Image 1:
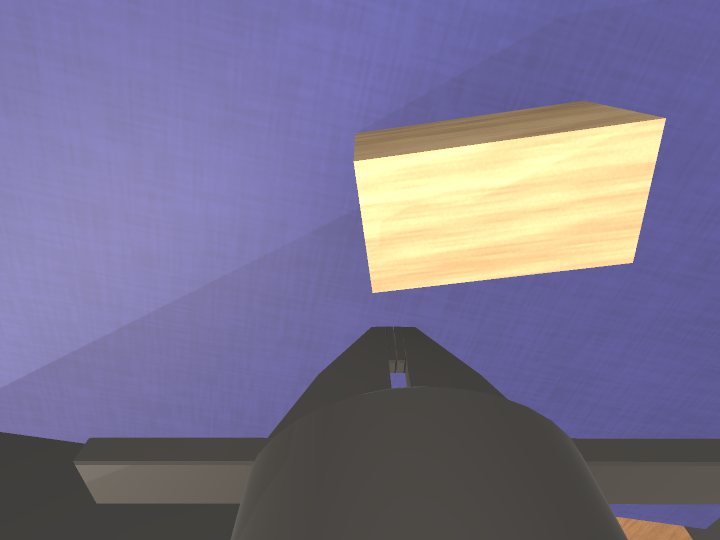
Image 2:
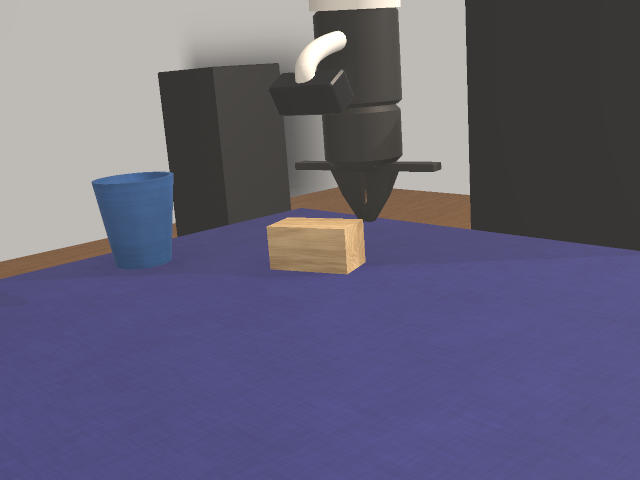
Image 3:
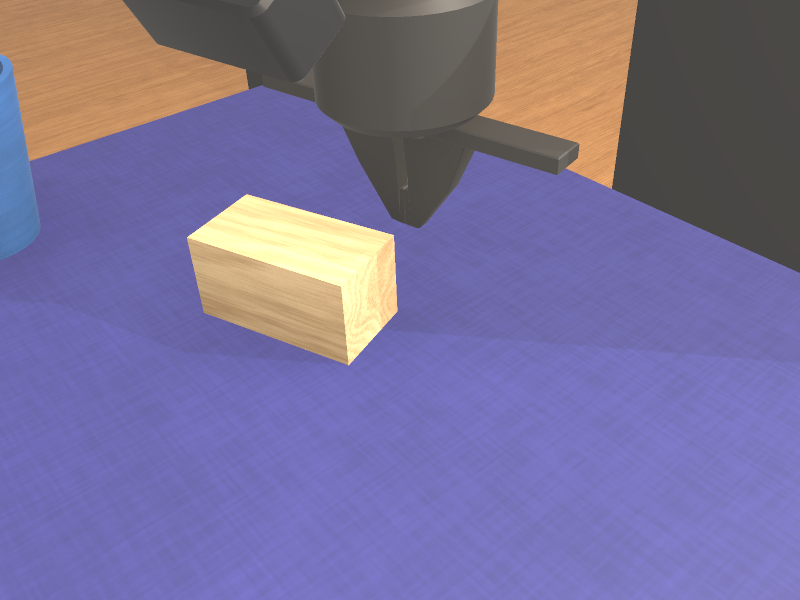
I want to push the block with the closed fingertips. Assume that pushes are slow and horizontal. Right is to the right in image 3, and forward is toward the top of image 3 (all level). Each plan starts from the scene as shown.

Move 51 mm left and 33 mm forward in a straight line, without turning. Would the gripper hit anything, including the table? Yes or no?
No

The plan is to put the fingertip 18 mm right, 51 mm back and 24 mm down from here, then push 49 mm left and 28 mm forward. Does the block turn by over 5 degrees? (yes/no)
no

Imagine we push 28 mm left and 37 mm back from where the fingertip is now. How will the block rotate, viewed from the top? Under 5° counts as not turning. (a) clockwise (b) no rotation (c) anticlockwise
a

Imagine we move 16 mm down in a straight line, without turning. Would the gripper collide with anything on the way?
No.

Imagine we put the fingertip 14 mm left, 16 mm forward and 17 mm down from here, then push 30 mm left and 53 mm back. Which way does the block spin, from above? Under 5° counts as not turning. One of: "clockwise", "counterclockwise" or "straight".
clockwise

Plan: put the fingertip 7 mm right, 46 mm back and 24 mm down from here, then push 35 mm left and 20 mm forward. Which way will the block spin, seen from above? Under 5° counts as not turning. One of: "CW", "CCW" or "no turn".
no turn

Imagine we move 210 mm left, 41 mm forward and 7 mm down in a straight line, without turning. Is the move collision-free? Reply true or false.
false

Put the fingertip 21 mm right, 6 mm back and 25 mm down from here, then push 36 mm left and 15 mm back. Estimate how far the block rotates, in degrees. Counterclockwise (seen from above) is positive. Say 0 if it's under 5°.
-8
